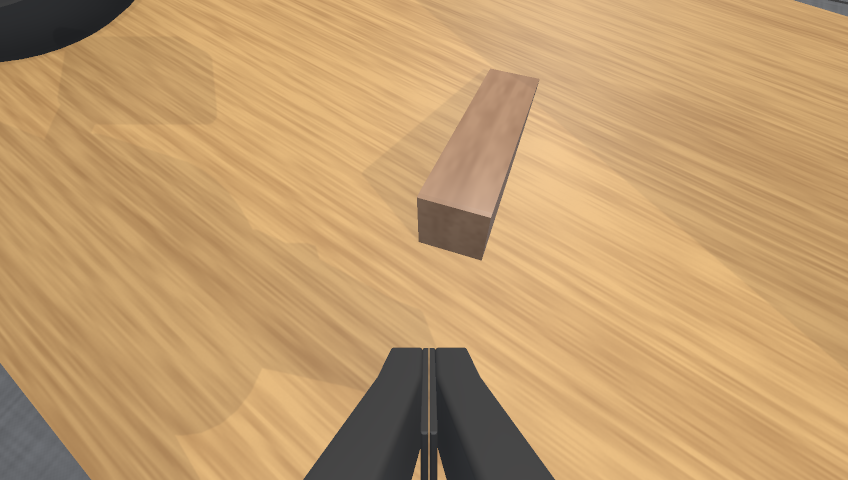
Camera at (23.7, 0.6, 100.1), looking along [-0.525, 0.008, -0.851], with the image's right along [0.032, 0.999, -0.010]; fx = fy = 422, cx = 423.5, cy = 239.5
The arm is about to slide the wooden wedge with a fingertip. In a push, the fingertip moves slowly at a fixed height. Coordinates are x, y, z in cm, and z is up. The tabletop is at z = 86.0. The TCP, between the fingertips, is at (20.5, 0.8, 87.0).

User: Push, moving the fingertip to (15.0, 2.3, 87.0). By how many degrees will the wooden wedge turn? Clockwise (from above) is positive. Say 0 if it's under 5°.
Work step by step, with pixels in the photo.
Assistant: The push goes from (428, 378) to (465, 224).
In the photo, it goes mostly up.
The center of mass is at (479, 161).
The push's line passes through the center of mass.
Pushing up, through the center of mass, slides it with almost no turn.
Answer: 0
